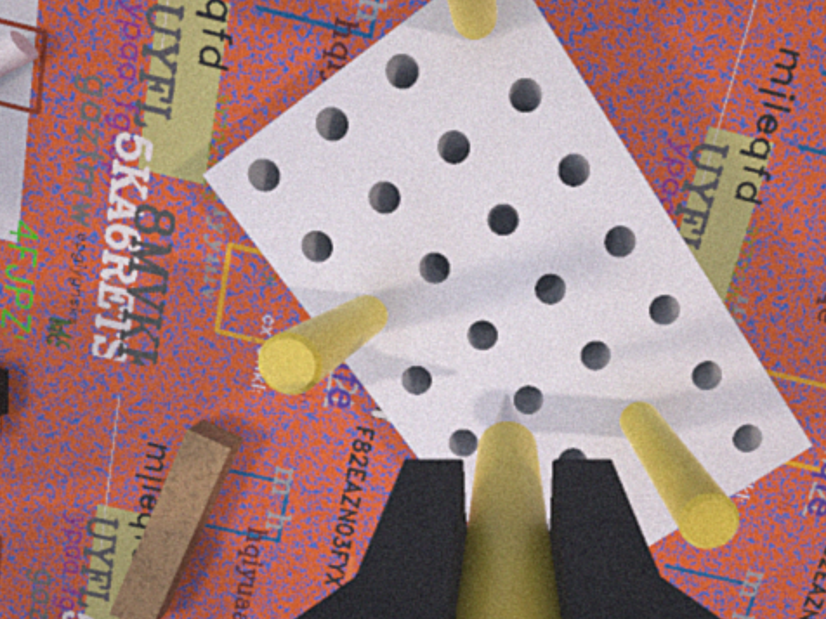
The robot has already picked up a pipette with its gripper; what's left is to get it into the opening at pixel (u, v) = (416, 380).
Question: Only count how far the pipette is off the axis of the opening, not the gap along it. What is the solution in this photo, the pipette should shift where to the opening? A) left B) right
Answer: A

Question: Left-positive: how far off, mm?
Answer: -25.2 mm

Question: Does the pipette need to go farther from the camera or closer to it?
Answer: Farther from the camera, by 8.6 mm.
